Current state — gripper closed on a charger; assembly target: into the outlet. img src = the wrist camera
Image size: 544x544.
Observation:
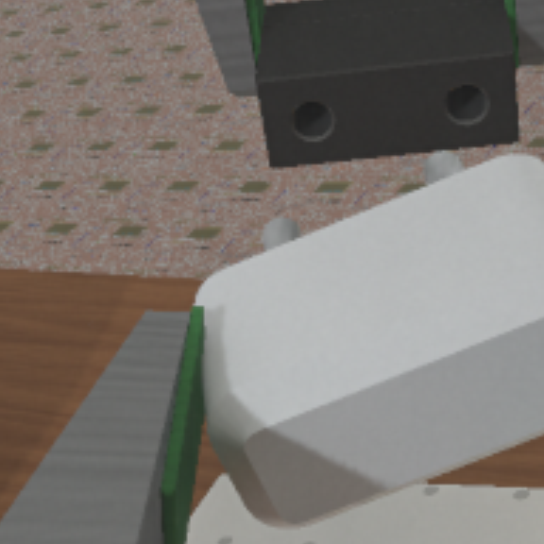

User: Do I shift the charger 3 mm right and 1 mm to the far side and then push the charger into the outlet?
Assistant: Not yet. Swing the charger's back end 9° left and 2° to the far side, pivoting on its leading end. Twist it 14° clockwise, as seen from its back end. Then make that move, and guide it straight in.
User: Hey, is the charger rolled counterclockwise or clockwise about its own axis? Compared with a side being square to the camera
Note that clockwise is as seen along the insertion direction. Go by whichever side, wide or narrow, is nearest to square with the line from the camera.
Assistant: Counterclockwise
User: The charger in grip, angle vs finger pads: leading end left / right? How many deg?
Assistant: 9° left
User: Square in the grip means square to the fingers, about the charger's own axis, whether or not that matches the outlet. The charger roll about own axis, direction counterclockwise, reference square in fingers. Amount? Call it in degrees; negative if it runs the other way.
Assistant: 23
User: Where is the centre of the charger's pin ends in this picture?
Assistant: (361, 200)
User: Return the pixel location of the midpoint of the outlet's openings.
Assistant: (389, 112)
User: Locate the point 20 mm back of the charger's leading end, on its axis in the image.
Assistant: (391, 291)
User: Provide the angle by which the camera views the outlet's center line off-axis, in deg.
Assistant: 26
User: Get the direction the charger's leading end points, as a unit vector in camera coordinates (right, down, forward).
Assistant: [-0.13, -0.52, 0.84]
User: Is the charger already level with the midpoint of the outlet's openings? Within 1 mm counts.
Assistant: No
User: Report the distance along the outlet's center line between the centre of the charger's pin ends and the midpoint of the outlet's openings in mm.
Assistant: 23 mm
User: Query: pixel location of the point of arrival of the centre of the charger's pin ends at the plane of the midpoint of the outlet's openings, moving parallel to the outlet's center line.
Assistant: (361, 105)
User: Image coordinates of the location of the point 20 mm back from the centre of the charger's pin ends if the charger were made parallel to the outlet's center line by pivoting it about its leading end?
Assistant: (360, 299)
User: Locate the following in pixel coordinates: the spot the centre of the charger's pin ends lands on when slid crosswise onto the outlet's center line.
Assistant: (391, 207)
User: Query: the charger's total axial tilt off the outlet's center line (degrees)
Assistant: 9
